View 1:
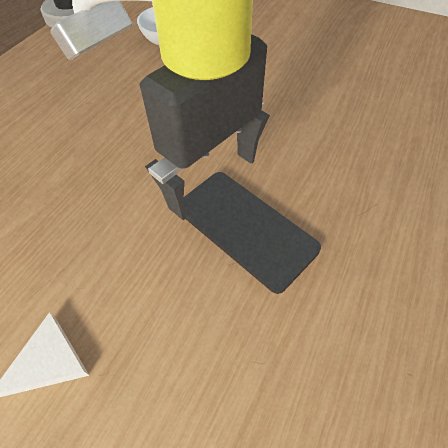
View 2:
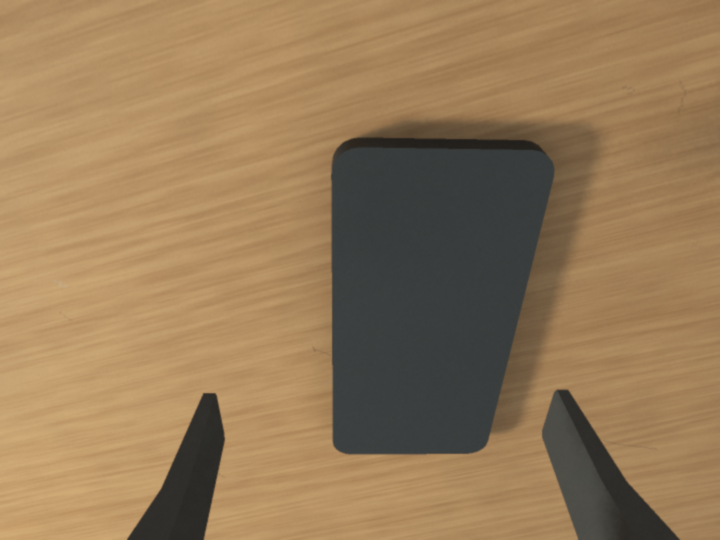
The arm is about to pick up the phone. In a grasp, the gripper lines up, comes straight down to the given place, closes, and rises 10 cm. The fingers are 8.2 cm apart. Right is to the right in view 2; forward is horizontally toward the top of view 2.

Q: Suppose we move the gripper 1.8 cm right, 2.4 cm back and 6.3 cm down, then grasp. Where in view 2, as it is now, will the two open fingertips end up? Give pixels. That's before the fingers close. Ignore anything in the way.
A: (311, 326) and (527, 324)

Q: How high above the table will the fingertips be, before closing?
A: 0.4 cm

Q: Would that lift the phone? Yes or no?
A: Yes

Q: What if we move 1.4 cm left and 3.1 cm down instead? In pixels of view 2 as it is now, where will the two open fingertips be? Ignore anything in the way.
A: (193, 334) and (468, 332)

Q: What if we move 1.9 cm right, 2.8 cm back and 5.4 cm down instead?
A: (313, 349) and (536, 347)

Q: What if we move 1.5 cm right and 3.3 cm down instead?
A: (292, 328) and (561, 326)

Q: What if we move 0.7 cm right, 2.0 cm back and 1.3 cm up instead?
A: (250, 511) and (576, 505)

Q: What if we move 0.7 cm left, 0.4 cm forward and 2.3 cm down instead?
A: (210, 341) and (500, 339)

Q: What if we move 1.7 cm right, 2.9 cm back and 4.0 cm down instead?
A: (304, 378) and (541, 376)

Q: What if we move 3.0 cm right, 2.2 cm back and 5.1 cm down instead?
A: (344, 340) and (573, 339)

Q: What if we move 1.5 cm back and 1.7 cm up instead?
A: (216, 512) and (558, 507)
